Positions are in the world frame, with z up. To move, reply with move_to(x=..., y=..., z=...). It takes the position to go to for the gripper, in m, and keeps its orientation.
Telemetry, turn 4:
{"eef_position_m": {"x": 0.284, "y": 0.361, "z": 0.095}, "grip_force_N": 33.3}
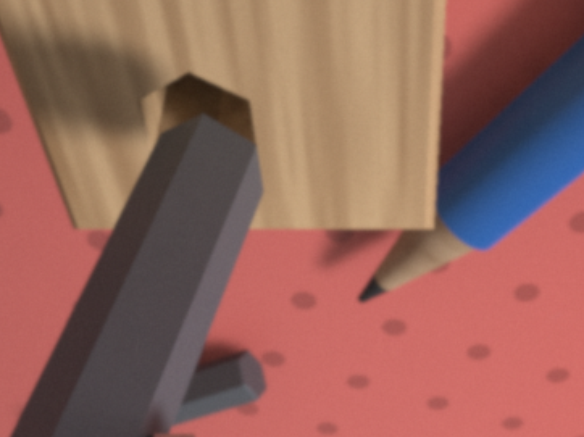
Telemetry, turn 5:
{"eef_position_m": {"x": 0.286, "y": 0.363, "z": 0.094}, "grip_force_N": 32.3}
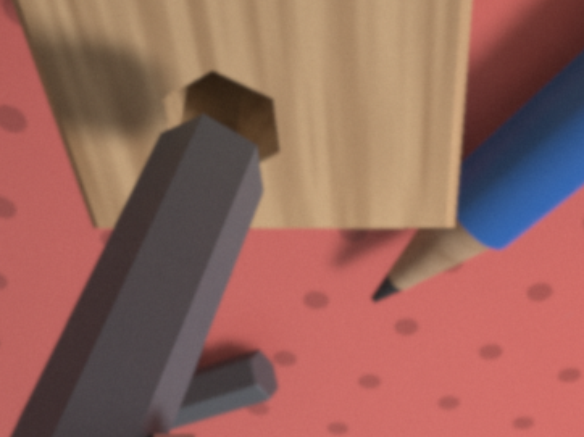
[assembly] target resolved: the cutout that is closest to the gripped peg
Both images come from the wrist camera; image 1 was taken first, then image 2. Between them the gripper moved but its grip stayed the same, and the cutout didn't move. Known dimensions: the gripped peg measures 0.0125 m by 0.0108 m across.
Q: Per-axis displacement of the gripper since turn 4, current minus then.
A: {"x": 0.002, "y": 0.002, "z": -0.001}
